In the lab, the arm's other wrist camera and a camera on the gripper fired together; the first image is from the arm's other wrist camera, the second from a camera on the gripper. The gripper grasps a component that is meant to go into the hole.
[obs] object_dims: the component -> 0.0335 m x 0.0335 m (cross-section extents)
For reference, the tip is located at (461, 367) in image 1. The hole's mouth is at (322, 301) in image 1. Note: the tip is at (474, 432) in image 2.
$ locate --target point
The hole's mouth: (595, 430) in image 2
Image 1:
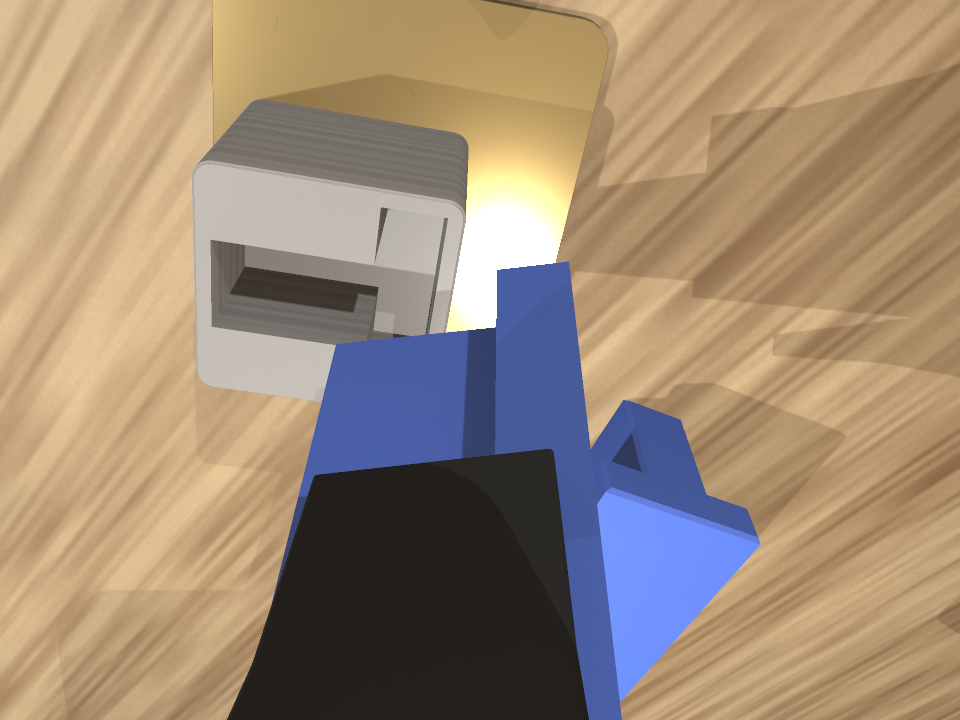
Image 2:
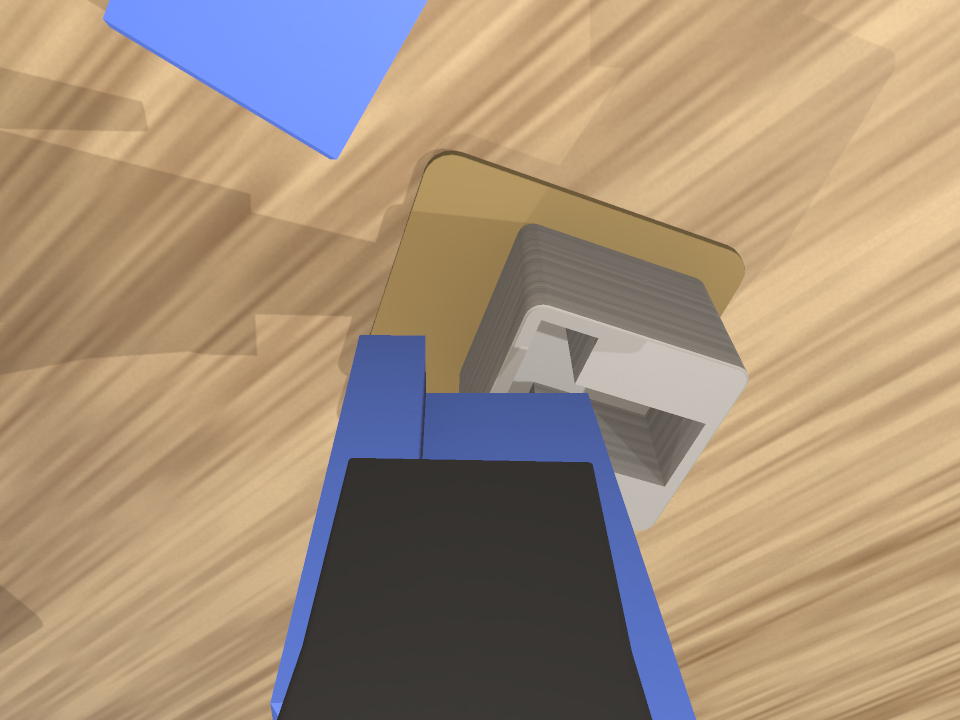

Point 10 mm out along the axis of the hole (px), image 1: (311, 335)
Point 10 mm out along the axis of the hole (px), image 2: (603, 468)
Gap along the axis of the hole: 11.3 mm
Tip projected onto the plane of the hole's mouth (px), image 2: (475, 390)
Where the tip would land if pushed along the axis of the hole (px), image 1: (463, 327)
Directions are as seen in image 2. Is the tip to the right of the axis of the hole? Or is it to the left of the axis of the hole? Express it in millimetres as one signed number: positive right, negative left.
-19.5
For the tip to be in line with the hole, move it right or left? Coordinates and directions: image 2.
Right
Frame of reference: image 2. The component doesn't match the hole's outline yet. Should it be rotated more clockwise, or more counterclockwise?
It should be rotated more clockwise.
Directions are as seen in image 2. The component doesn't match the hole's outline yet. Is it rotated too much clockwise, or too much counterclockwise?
It's rotated too much counterclockwise.
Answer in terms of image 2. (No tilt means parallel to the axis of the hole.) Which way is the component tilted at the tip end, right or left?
Left
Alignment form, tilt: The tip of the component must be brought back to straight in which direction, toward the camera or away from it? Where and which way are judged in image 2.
The tip must be brought back 6.8° toward the camera.
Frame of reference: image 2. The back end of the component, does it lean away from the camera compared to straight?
No
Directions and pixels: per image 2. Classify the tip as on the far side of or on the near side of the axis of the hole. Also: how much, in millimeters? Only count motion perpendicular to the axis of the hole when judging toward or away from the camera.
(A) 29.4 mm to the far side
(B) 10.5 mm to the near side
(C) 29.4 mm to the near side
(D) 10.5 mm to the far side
B
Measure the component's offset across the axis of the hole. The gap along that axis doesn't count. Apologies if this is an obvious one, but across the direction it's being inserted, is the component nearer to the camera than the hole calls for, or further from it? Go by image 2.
nearer
